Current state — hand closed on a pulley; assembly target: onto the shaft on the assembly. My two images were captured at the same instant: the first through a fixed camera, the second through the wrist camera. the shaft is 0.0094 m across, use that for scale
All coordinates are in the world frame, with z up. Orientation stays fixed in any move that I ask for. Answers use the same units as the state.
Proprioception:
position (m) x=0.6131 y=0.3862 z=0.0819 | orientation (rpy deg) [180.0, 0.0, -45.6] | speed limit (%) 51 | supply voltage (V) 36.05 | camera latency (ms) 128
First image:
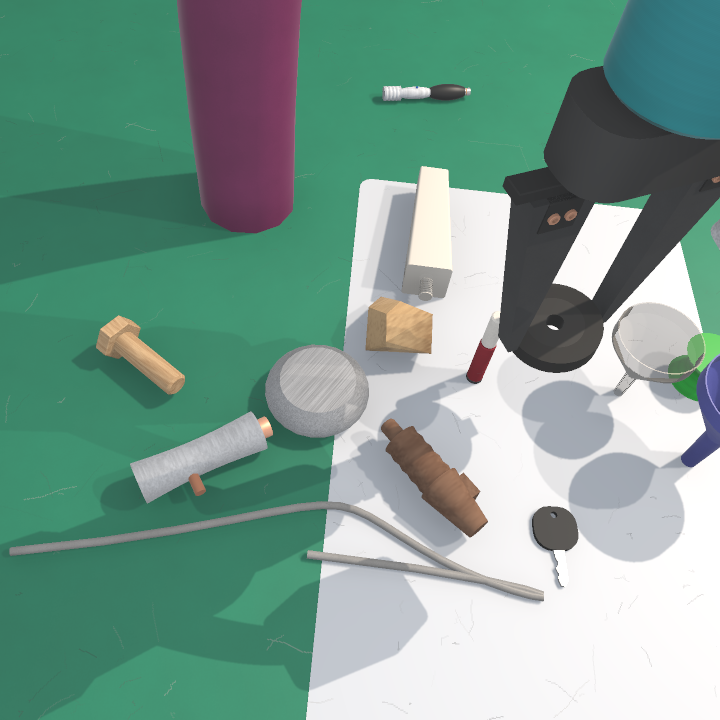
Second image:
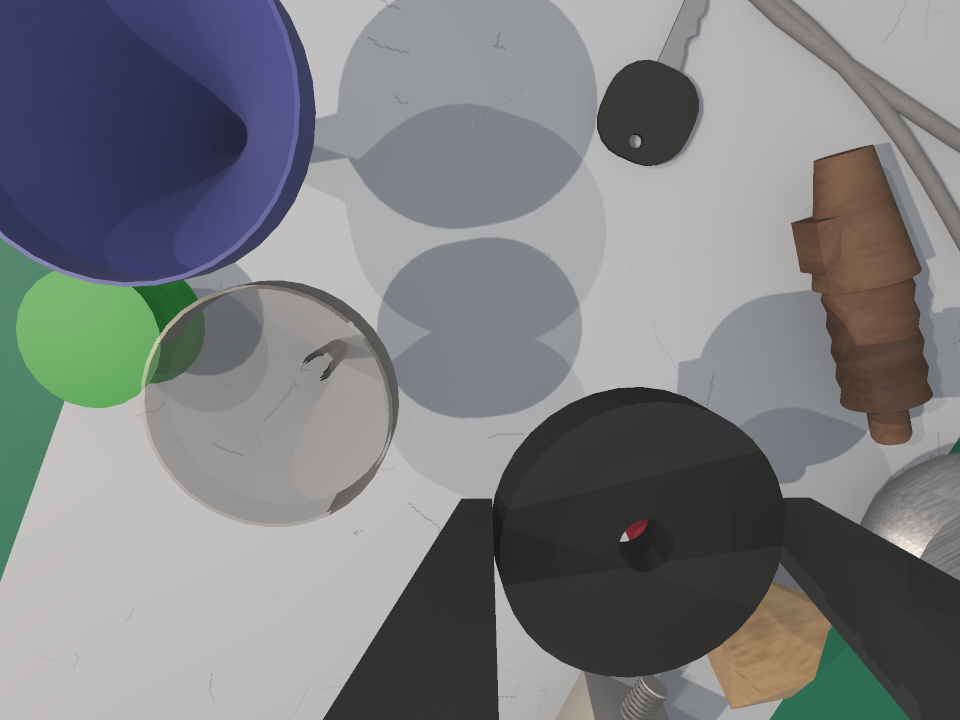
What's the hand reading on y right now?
0.3862
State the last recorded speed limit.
51%
